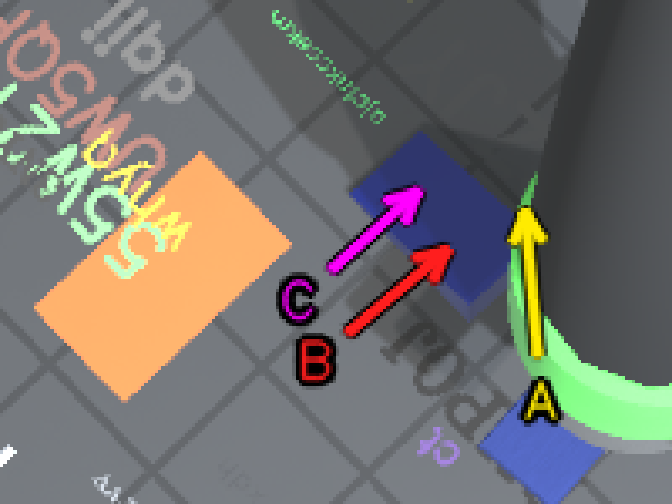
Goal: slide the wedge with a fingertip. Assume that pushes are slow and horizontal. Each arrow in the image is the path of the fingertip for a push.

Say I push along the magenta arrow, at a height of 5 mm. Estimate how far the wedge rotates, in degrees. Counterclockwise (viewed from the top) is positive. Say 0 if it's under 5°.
-49
